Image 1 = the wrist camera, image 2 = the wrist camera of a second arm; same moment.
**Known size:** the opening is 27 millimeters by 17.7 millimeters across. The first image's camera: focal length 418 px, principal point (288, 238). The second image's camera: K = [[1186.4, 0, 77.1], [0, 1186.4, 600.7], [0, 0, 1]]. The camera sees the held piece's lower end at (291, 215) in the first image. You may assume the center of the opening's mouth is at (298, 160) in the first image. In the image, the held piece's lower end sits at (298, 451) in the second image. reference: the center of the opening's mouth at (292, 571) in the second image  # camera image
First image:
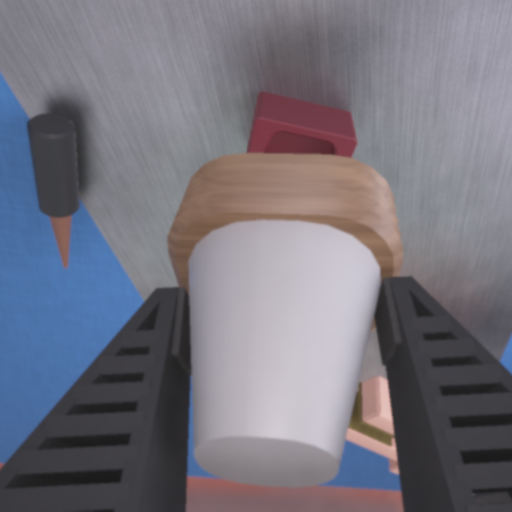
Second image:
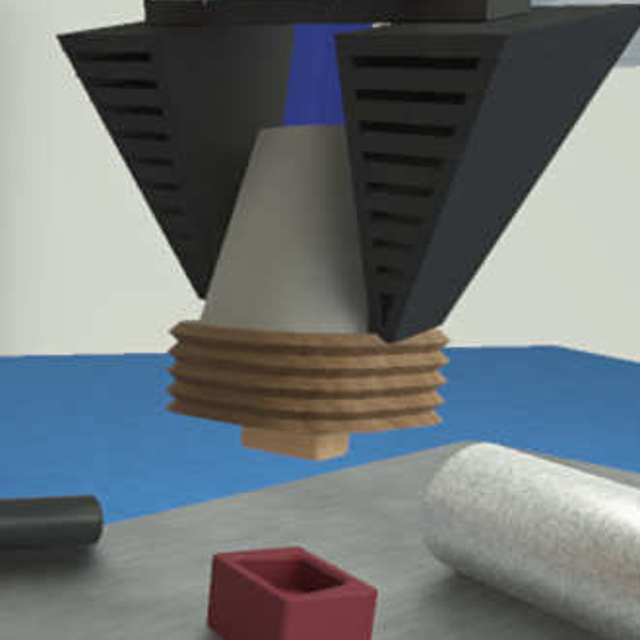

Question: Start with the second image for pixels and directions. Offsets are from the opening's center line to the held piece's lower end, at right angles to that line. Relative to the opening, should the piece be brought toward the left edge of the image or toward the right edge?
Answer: It should be brought toward the right edge.
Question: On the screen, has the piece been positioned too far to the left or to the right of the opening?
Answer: It has been positioned too far to the left.
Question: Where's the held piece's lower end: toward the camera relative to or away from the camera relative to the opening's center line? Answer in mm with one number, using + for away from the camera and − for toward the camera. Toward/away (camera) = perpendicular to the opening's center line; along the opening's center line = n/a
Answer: 2
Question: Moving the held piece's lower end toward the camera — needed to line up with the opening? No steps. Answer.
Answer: yes
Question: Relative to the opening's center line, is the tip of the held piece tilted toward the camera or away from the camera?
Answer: toward
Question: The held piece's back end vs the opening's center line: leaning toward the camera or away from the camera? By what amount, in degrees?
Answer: away, 3°
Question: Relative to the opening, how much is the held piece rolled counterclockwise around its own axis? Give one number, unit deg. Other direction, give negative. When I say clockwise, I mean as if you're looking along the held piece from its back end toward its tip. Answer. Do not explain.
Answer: 15
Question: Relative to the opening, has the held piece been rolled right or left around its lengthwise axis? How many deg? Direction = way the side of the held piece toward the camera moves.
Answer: right, 15°
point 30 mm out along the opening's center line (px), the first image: (299, 220)
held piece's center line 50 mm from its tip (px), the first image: (275, 373)
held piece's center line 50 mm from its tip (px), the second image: (315, 218)
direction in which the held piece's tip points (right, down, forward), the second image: [-0.02, 0.96, 0.29]
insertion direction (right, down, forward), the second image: [-0.05, 0.94, 0.34]
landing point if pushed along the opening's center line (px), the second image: (285, 568)
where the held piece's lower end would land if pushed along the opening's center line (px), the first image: (291, 160)
